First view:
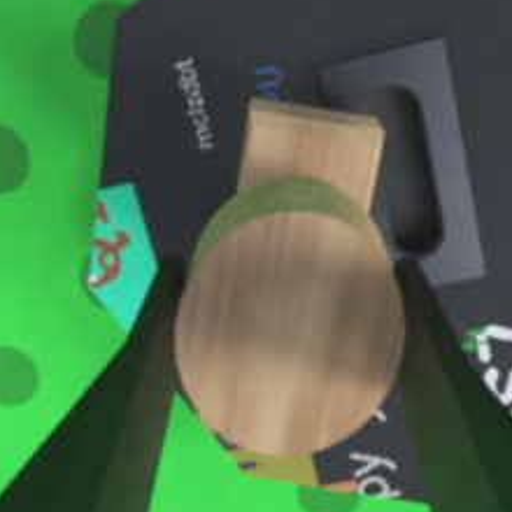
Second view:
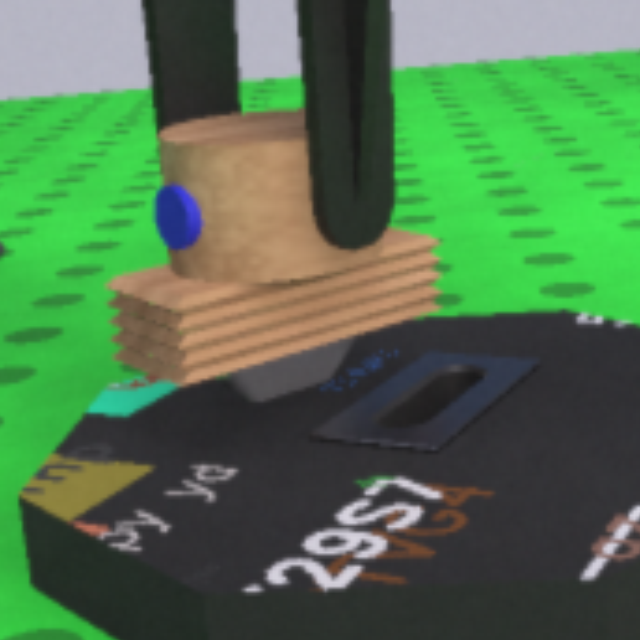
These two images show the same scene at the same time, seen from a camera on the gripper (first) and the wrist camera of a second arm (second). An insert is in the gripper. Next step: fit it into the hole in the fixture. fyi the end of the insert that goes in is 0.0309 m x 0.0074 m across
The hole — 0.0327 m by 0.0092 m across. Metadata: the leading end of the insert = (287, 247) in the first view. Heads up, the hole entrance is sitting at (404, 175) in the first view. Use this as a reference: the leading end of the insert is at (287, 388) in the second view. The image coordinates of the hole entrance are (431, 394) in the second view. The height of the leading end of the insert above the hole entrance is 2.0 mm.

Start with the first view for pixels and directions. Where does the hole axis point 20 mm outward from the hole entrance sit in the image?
(413, 201)
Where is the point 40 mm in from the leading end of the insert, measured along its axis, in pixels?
(288, 319)
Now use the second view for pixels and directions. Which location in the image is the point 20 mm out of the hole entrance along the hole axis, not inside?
(423, 287)
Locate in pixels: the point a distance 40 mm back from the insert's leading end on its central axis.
(273, 172)
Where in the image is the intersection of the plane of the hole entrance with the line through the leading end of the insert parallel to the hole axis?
(288, 398)
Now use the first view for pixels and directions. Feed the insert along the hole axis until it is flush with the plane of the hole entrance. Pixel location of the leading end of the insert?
(287, 244)
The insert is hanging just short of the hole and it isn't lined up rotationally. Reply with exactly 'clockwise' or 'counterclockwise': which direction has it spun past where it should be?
clockwise
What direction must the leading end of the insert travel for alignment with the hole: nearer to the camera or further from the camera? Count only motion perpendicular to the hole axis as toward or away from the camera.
Nearer
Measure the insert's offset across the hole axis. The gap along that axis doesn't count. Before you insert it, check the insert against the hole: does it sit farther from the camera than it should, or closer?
Farther
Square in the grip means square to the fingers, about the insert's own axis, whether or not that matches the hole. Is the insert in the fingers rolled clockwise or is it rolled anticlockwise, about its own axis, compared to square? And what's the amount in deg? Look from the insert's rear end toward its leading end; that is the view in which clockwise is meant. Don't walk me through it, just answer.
Clockwise, 8°
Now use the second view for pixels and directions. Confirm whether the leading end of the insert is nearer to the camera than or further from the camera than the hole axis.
Further
